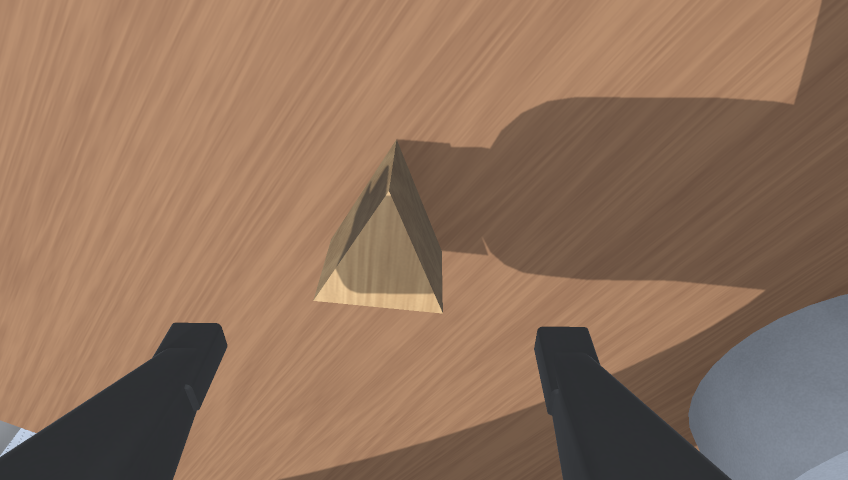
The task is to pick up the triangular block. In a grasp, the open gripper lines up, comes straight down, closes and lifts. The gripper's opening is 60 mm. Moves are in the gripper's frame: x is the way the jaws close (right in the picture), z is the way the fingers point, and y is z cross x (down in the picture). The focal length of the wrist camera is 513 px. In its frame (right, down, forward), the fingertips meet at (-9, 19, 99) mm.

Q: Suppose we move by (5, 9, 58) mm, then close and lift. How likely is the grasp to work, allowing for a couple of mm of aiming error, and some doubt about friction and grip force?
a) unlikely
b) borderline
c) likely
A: b
